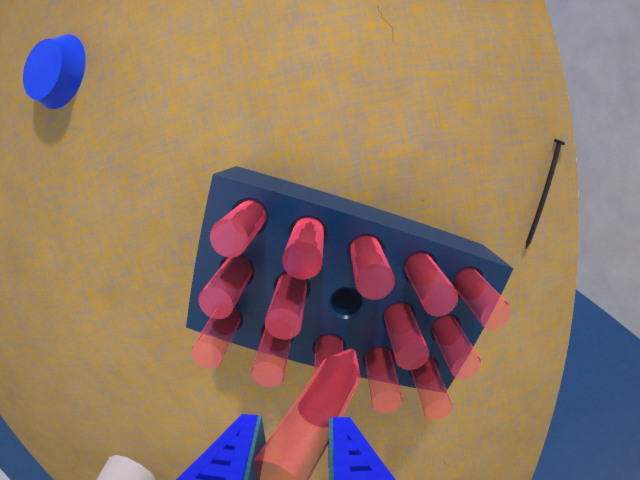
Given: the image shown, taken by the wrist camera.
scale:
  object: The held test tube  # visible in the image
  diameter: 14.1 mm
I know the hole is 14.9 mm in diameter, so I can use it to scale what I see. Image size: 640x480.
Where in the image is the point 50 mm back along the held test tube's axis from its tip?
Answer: (292, 453)
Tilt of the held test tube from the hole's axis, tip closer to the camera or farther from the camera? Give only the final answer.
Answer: farther
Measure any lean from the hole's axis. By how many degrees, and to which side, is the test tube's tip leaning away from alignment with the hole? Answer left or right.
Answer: 20.2 degrees, right
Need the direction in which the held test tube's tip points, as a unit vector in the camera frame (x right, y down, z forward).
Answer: [0.37, -0.26, 0.89]
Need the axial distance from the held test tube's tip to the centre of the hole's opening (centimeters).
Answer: 4.07 cm
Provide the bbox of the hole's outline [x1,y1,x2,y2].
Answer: [331, 289, 362, 316]
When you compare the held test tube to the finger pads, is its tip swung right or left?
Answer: right
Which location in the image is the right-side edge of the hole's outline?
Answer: (362, 301)
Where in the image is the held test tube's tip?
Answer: (351, 352)
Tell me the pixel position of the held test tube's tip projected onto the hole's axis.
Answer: (351, 354)
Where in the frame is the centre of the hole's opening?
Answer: (346, 303)
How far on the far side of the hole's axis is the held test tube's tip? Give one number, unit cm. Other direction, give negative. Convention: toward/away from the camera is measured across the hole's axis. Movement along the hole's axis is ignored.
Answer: -0.08
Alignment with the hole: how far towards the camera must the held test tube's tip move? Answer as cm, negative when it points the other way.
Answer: -0.08
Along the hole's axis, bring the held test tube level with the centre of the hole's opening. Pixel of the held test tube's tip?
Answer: (346, 301)
